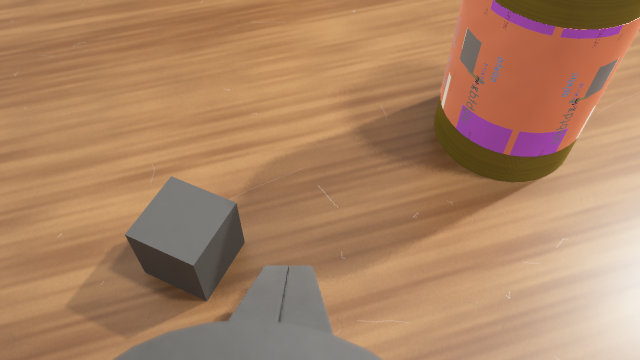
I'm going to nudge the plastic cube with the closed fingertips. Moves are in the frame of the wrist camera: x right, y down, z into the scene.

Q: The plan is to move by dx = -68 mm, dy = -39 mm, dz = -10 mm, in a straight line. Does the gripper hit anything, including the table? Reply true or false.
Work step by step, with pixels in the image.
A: Path of the gripper's tip: (288, 271) to (45, 137)
Height above the table: 14 mm to 46 mm
After 18 mm, a finger hits the plastic cube at (211, 238).
Answer: true

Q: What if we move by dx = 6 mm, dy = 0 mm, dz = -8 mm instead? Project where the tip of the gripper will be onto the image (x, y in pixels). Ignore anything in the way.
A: (308, 275)

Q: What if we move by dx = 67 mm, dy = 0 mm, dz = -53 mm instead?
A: (601, 314)

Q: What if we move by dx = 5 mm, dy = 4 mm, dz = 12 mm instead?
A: (307, 277)

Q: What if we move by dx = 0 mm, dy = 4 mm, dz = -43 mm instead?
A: (277, 322)

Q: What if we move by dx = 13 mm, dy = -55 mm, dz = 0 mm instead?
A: (333, 87)

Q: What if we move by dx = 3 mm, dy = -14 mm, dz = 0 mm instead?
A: (298, 224)
